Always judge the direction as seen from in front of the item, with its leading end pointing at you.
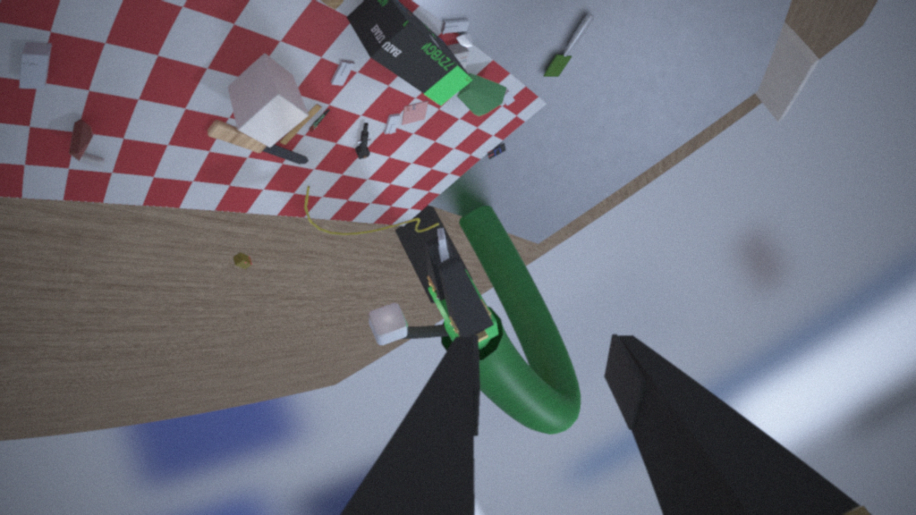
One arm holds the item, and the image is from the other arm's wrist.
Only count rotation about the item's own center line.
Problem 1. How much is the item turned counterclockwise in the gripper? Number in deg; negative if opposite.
-21

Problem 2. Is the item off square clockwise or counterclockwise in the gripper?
clockwise
